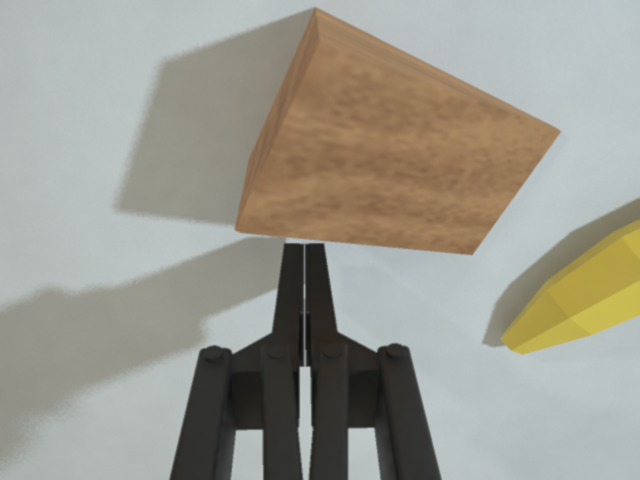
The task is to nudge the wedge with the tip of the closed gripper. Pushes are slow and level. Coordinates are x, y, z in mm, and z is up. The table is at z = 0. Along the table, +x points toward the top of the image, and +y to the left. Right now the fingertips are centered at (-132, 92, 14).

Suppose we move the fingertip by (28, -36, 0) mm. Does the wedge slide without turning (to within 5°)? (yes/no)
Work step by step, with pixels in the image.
The push goes from (304, 268) to (422, 190).
In the image, it goes mostly right.
The center of mass is at (373, 146).
The push's line passes below the center of mass.
Pushing right, below the center of mass, turns it counterclockwise.
Answer: no

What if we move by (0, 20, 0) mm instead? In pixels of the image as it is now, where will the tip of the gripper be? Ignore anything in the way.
(244, 269)
